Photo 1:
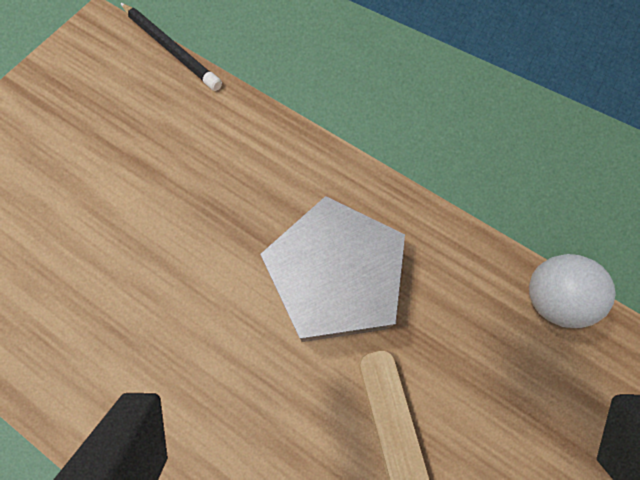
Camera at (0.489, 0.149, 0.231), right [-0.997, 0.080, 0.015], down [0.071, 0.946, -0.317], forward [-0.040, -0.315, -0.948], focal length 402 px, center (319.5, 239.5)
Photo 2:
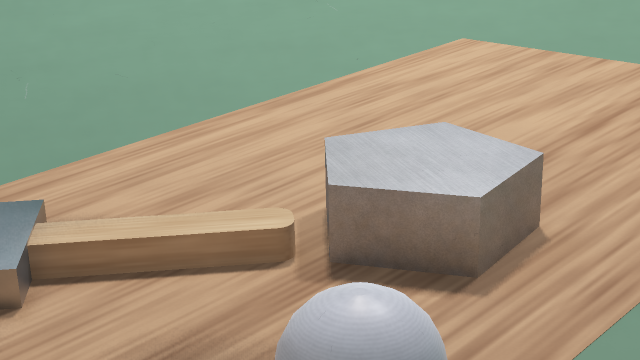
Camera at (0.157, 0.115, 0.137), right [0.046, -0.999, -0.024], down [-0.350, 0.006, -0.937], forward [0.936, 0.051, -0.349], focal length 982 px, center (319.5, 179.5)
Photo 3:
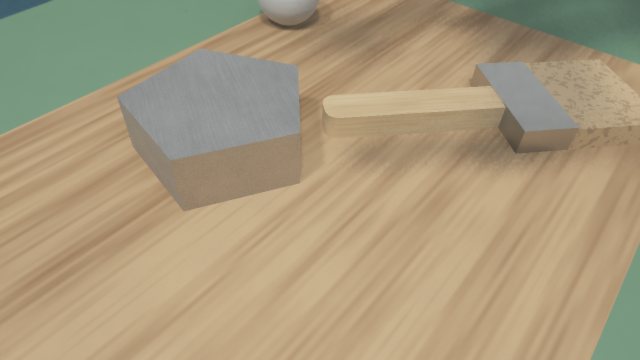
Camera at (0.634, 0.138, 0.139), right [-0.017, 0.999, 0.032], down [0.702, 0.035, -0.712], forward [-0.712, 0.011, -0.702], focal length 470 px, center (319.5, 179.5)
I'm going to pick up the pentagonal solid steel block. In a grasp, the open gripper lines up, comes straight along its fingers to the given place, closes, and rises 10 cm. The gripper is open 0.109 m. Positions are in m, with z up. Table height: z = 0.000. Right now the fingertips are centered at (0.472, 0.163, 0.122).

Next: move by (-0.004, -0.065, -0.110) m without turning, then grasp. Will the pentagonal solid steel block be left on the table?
No
